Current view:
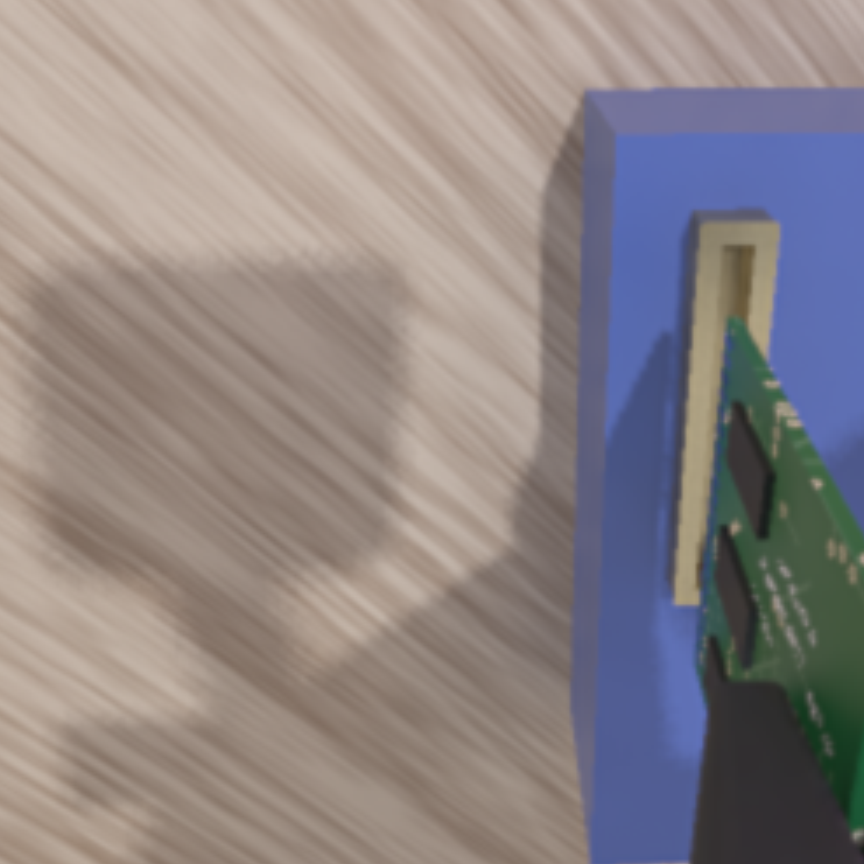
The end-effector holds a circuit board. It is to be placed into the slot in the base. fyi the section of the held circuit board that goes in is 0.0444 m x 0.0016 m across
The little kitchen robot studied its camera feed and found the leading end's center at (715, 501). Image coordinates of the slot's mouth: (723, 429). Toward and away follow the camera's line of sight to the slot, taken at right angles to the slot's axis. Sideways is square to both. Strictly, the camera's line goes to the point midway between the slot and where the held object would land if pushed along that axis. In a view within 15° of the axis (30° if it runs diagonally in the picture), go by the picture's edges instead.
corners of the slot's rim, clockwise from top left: (722, 244), (755, 244), (724, 588), (694, 588)
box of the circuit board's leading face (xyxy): [693, 319, 741, 657]
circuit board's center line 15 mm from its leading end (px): (743, 583)
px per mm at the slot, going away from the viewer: 7.2
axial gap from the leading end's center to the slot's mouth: 12 mm
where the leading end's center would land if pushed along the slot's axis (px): (693, 449)
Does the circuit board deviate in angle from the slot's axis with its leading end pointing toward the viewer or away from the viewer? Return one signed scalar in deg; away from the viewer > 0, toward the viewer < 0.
-0.2
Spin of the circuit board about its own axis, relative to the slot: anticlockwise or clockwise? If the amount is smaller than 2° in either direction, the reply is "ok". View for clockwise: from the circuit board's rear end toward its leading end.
ok
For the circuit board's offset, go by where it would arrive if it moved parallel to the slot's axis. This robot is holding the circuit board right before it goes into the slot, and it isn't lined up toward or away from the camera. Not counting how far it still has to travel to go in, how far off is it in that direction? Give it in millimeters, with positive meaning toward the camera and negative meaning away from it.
-1 mm
